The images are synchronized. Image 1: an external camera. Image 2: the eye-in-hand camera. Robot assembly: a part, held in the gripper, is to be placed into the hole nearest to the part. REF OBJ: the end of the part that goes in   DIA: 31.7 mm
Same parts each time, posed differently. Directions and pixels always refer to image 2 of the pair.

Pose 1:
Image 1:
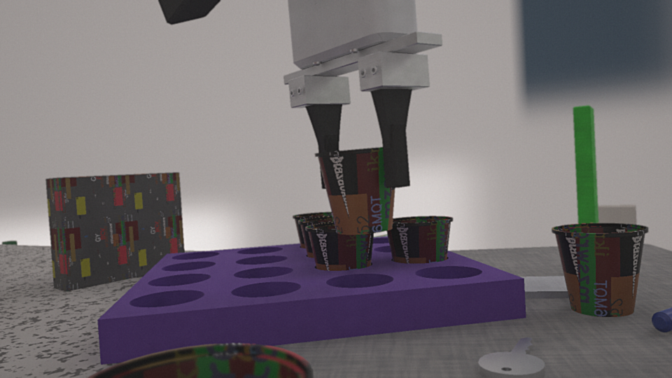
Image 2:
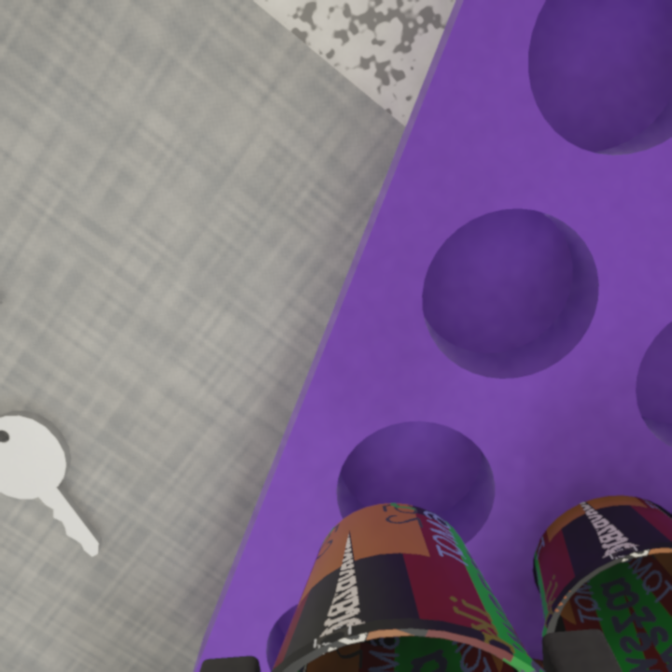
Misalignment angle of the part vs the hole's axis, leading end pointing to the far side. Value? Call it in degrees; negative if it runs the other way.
+2

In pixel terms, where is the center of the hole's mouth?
[415, 493]

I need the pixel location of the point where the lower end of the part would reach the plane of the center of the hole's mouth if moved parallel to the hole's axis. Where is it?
[386, 494]

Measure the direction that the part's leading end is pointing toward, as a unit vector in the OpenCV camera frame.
[0.04, -0.27, 0.96]

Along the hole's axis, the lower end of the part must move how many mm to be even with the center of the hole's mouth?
30 mm

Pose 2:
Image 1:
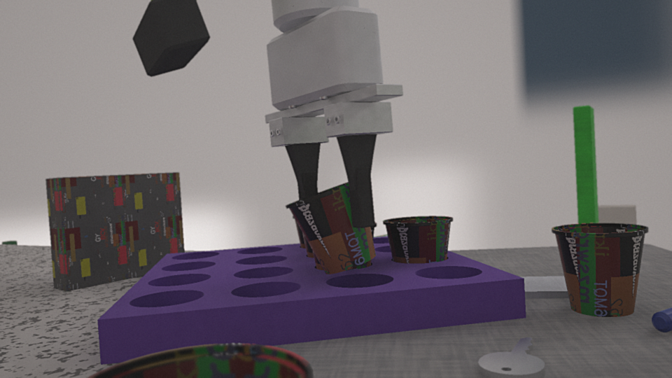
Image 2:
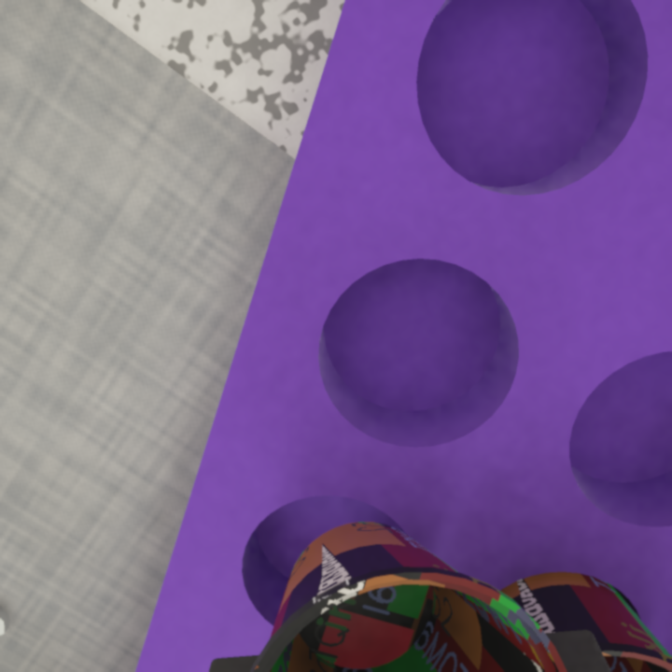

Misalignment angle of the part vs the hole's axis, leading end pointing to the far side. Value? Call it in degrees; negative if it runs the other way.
+15

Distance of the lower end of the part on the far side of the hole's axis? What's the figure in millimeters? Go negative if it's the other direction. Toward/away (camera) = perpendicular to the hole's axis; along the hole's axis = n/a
-2

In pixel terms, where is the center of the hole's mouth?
[329, 573]

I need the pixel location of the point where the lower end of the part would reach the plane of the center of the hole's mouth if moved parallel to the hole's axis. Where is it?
[362, 569]

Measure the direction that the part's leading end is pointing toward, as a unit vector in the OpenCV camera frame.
[-0.10, -0.05, 0.99]

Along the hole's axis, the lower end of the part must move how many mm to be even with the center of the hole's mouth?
9 mm

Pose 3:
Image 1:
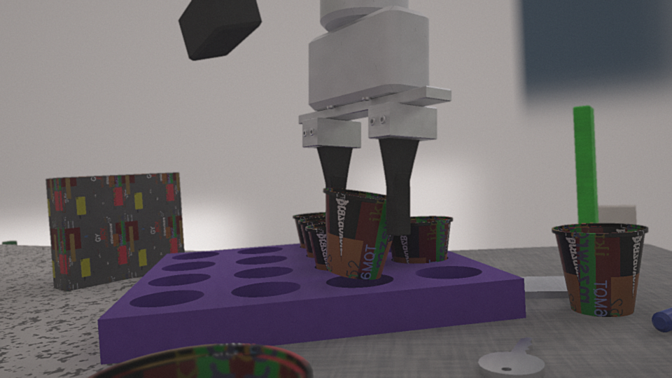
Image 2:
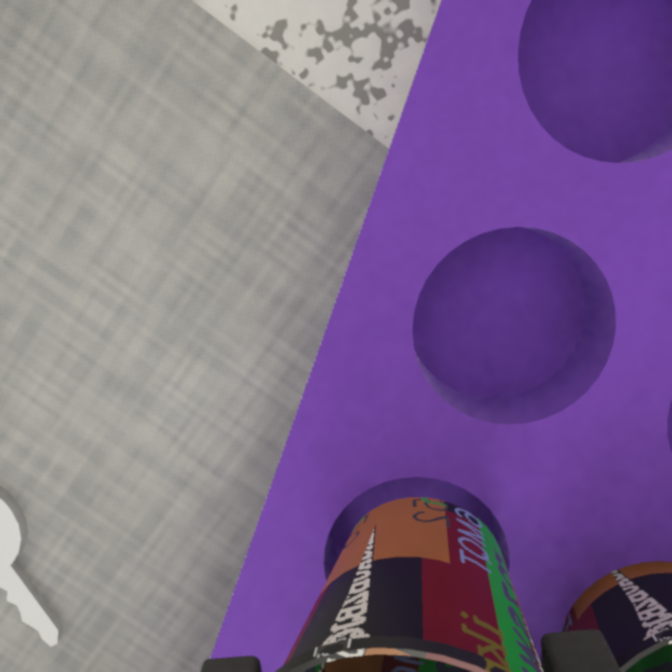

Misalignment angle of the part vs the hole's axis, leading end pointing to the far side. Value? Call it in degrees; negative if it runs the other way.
-8

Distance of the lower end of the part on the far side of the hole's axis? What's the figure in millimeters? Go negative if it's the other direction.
-3

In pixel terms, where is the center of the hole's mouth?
[415, 563]

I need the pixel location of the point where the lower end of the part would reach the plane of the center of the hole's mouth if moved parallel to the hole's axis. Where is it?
[421, 550]

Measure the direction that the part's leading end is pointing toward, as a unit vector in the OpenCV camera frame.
[0.17, -0.34, 0.92]

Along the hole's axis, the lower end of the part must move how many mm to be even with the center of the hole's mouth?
5 mm

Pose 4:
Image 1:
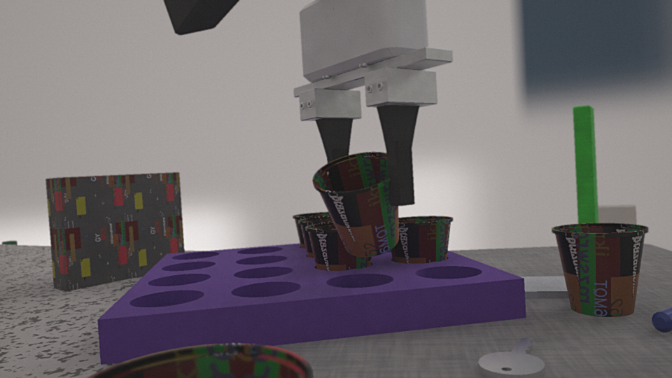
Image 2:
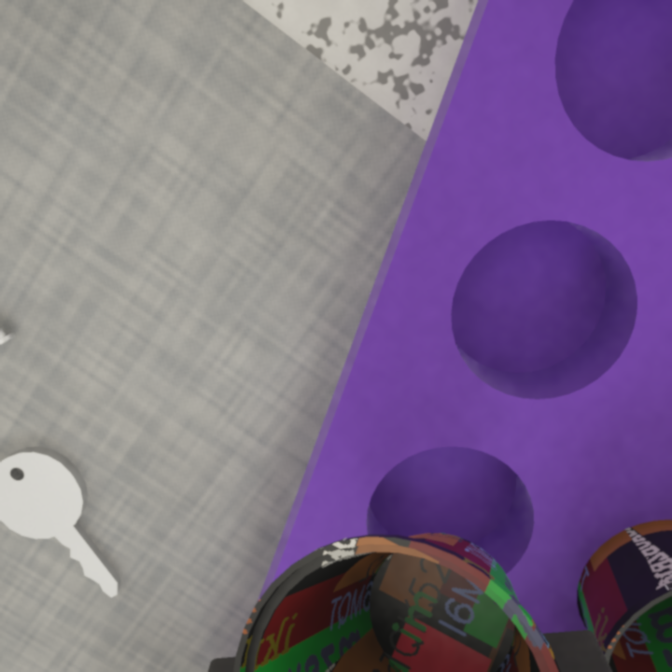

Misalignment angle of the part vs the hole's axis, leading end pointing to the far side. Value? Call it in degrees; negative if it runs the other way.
+23

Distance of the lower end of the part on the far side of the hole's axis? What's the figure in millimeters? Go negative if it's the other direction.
+6

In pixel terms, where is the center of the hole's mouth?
[449, 523]

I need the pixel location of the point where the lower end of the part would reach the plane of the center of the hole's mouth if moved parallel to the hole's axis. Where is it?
[429, 548]

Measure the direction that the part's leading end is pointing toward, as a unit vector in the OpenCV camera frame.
[0.31, 0.09, 0.95]

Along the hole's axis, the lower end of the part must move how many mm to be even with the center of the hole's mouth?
22 mm
